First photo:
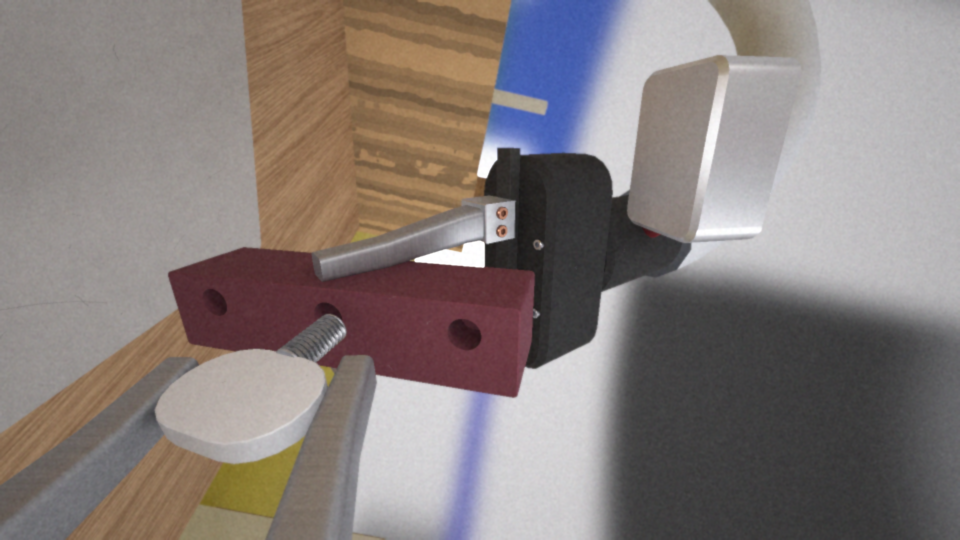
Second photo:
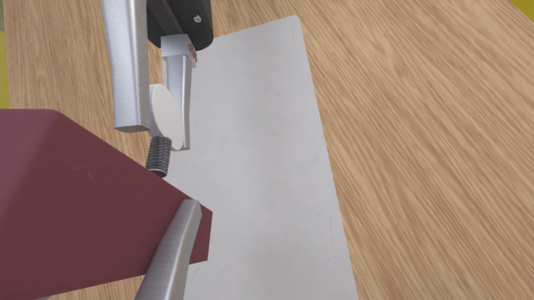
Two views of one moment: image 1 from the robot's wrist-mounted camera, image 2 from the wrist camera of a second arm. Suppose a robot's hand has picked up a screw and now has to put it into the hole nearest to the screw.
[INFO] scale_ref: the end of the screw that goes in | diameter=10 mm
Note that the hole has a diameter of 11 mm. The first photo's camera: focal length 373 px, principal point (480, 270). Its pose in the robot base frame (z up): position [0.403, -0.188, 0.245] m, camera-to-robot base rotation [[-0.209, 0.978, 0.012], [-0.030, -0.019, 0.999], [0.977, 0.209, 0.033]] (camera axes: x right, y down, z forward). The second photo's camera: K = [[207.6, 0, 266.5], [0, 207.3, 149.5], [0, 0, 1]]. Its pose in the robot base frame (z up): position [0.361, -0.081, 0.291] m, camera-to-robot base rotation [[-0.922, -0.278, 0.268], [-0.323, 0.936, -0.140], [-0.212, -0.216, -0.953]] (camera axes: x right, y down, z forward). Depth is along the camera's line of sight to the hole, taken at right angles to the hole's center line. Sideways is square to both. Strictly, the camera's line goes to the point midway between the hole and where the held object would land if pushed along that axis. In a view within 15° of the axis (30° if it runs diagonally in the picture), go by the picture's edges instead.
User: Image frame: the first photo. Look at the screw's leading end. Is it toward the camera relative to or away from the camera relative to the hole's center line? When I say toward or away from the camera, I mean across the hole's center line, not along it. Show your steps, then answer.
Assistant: The first photo: tip at (334, 326), hole at (328, 317)
The second photo: tip at (155, 174), hole at (158, 189)
Let g be the gap along the axis, d the offset away from the first photo's camera, and s the offset downward in the first photo
s ≈ 3.6 mm
In the first photo it looks 0.3 mm out along the axis: 0.71 g + 0.7 d - 0.01 s = 0.3
In the second photo it looks 6.8 mm out along the axis: 0.98 g - 0.22 d + 0.04 s = 6.8
Solving: g = 5.6 mm, d = -5.2 mm
Final answer: toward

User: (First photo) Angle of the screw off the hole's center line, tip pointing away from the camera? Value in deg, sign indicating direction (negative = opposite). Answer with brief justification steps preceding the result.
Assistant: If it were straight, the screw would be seen about 46° from end-on
It's seen about 53° from end-on
Its tail end leans 53 - 46 = 7° away from the camera, so its tip points toward the camera
Final answer: -7

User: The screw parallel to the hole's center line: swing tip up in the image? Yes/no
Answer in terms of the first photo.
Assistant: no

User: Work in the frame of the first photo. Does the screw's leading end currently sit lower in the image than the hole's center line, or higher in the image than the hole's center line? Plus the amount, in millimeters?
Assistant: lower, 3.6 mm
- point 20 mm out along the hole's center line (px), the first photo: (285, 347)
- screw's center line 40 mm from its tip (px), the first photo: (219, 420)
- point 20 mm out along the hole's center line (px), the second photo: (167, 152)
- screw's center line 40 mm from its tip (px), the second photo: (167, 109)
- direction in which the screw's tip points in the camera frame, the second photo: [0.10, 0.86, -0.50]
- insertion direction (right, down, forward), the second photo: [0.00, 0.91, -0.42]
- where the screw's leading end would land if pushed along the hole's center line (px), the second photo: (152, 186)
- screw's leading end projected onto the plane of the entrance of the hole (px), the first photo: (344, 318)

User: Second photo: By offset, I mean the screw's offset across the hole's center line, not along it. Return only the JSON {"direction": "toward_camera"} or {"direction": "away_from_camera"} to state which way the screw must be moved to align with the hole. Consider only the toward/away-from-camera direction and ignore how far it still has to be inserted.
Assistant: {"direction": "away_from_camera"}

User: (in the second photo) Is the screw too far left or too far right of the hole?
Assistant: left

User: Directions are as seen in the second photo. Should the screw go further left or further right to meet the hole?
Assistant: right

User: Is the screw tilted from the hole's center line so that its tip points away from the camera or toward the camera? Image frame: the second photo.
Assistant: toward
